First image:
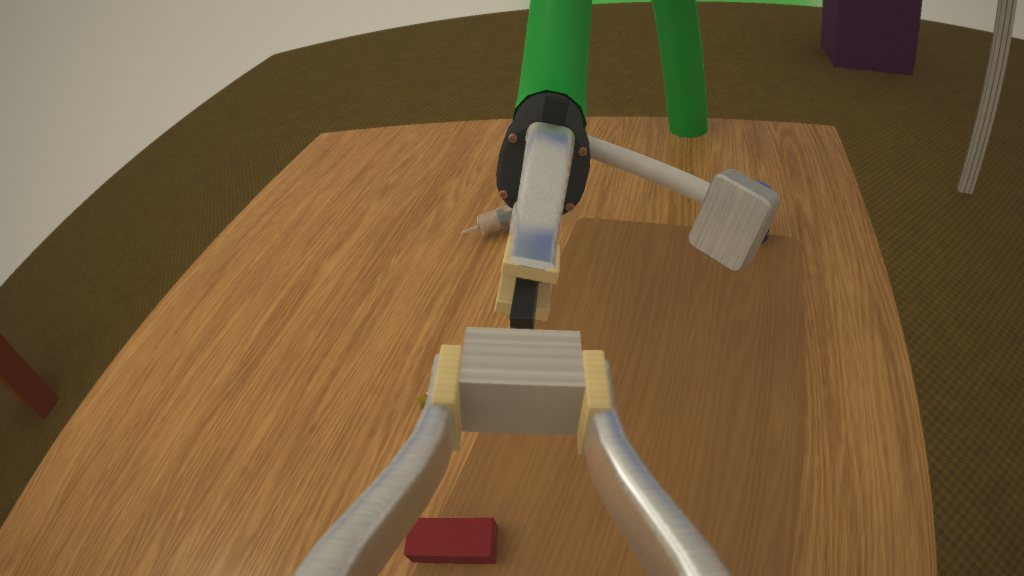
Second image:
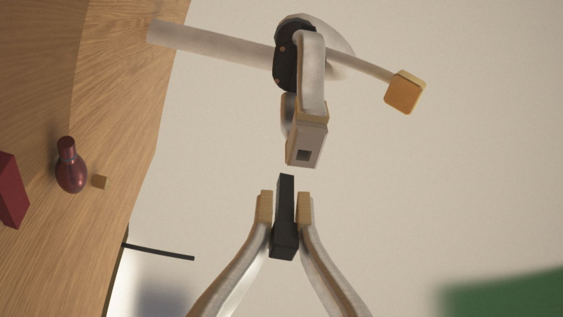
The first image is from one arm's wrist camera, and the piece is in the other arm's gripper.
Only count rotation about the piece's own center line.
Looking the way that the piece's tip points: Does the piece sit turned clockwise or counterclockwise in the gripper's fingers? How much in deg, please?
11.6° clockwise
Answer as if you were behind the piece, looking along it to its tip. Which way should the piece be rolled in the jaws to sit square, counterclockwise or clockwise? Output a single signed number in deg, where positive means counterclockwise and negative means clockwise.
11.6
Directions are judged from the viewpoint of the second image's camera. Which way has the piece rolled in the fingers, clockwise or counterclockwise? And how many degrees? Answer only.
11.6° clockwise
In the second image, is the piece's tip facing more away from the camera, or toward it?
Away
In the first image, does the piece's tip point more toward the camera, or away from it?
Toward
